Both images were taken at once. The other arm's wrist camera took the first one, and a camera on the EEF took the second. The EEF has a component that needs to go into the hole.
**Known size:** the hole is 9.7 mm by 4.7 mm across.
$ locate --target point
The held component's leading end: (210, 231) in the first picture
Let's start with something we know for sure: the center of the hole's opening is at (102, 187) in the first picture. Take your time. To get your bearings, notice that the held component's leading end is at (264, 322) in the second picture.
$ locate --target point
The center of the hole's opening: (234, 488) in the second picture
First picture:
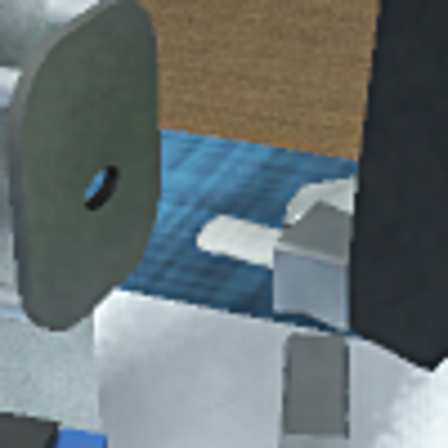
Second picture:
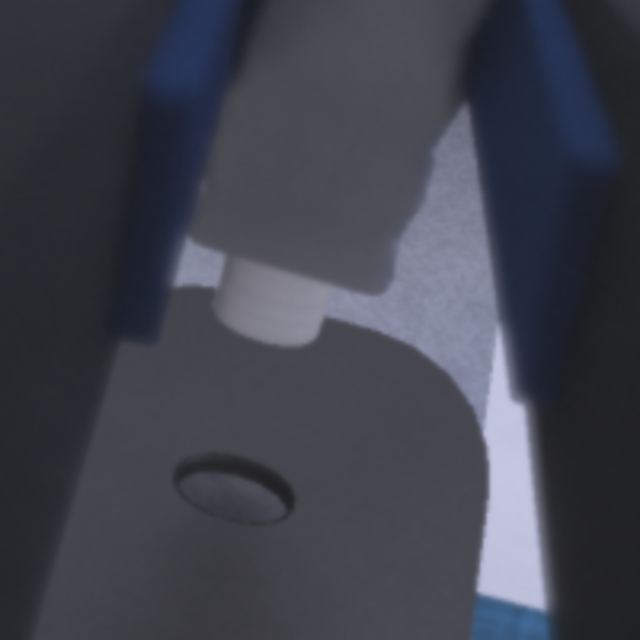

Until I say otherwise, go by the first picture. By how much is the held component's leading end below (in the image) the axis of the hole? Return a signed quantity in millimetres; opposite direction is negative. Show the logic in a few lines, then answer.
Tip at (210, 231), hole at (102, 187)
Gap along the axis ≈ 17.4 mm
Pushed straight in, it lands at (105, 208)
Its miss has a component of 20.2 px toward the bottom of the picture
Scale that way ≈ 6.75 px/mm
Offset = 20.2 / 6.75 = 3.0 mm
Answer: 3.0
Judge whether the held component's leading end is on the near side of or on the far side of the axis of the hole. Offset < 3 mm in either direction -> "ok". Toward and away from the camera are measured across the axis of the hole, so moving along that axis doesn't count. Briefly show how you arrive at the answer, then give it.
The first picture: tip at (210, 231), hole at (102, 187)
The second picture: tip at (264, 322), hole at (234, 488)
Let g be the gap along the axis, d the offset away from the first picture's camera, and s the offset downward in the first picture
s ≈ 3.0 mm
In the first picture it looks 16.6 mm out along the axis: 0.89 g + 0.46 d = 16.6
In the second picture it looks -0.1 mm across the axis (right is positive): -0.8 d + 0.6 s = -0.1
Solving: g = 17.4 mm, d = 2.4 mm
Answer: ok
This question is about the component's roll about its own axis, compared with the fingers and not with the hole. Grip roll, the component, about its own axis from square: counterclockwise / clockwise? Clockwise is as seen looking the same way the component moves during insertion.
clockwise
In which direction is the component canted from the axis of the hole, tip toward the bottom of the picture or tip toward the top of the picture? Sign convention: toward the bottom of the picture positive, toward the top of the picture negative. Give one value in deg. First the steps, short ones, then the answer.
Tip at (210, 231)
20 mm back along its center line: (333, 264)
If it were straight, that would be at (338, 260)
The difference has a component of 5.4 px toward the bottom of the picture
At about 7.13 px/mm, that's 5.4 / 7.13 = 0.8 mm
Its rear end leans asin(0.8 / 20) = 2° that way, so its tip points toward the top of the picture
Answer: -2
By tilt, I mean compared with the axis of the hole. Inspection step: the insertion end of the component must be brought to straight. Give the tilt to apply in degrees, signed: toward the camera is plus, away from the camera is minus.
4°
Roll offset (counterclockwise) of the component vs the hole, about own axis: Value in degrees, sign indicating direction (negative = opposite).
2
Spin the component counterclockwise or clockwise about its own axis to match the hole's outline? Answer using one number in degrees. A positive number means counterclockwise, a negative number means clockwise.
-2
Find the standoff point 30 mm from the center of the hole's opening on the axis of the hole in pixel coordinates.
(288, 227)
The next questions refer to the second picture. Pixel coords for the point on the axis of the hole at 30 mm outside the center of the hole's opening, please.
(277, 260)
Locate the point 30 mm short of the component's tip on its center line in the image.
(351, 51)
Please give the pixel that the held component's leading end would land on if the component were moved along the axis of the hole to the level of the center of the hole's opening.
(240, 444)
